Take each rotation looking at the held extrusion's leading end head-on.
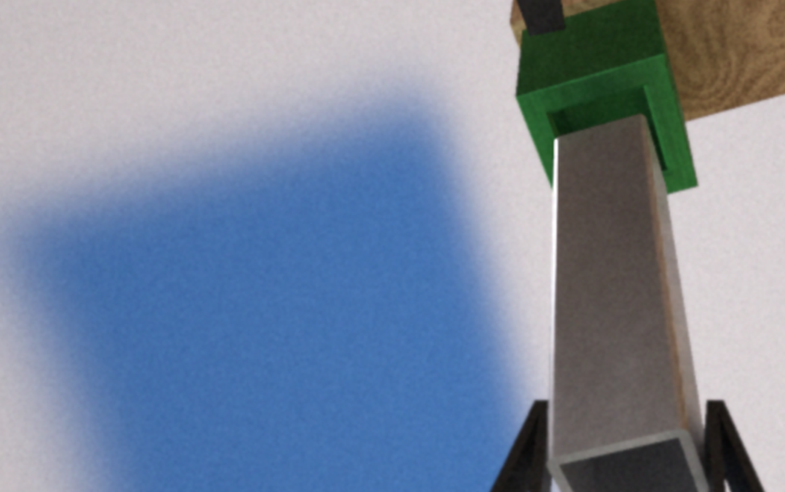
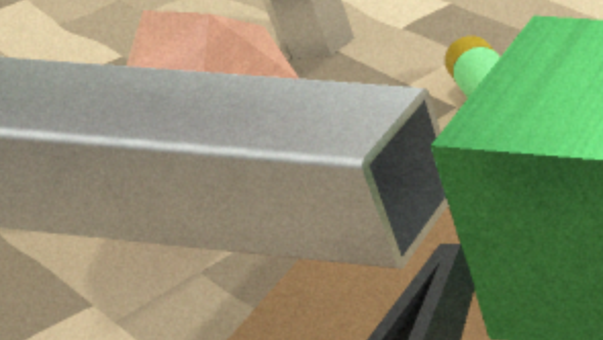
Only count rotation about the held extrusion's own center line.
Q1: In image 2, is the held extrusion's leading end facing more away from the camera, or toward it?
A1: toward
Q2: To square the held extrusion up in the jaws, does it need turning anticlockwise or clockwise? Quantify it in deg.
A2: anticlockwise, 15 degrees
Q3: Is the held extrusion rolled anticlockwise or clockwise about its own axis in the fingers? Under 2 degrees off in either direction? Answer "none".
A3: clockwise
